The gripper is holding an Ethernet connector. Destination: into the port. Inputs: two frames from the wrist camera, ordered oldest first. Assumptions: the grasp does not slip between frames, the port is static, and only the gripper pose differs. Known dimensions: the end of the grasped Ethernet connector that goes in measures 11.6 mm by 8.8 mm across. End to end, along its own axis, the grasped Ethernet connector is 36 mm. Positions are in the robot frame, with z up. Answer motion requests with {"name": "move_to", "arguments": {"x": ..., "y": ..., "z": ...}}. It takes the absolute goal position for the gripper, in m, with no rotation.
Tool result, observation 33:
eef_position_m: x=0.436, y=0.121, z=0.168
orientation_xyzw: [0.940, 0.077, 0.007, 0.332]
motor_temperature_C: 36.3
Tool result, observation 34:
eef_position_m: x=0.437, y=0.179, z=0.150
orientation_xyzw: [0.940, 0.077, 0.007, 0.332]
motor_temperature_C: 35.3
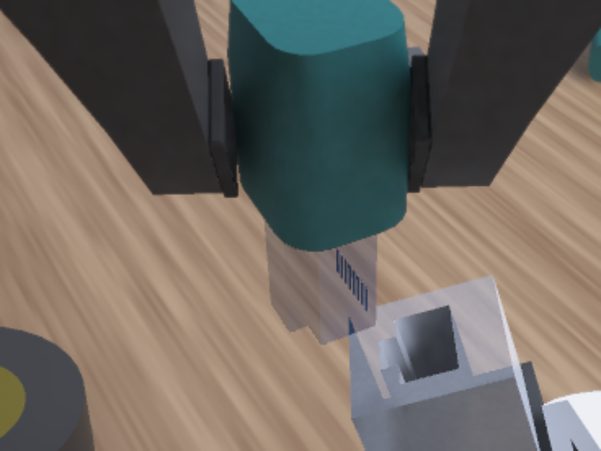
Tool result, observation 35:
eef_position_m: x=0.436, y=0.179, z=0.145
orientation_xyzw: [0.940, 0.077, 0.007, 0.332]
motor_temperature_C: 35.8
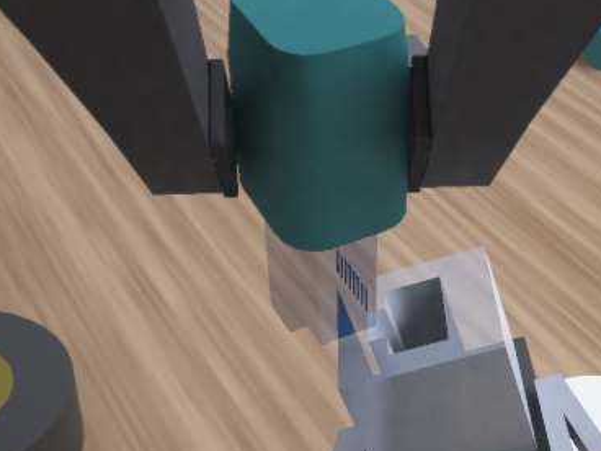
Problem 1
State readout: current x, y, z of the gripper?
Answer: x=0.436, y=0.179, z=0.145
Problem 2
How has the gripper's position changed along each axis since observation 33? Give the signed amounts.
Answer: x=0.000, y=0.058, z=-0.023
